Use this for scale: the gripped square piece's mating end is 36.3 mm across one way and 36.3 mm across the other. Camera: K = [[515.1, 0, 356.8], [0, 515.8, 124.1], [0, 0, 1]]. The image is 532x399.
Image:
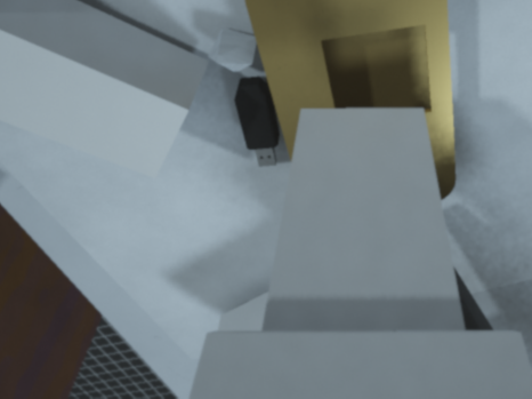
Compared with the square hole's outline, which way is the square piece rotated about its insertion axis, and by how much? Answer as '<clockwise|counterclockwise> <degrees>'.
clockwise 8
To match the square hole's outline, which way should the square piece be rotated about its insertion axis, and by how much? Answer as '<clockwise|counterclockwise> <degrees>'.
counterclockwise 8
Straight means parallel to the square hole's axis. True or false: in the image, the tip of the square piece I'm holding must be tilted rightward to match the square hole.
False
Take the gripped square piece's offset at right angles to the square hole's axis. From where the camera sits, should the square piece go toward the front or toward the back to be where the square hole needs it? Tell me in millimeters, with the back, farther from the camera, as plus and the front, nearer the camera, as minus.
-3.2 mm
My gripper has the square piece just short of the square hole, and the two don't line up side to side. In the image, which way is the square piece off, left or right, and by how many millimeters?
Left, 8.5 mm
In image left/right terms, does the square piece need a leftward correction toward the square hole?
No
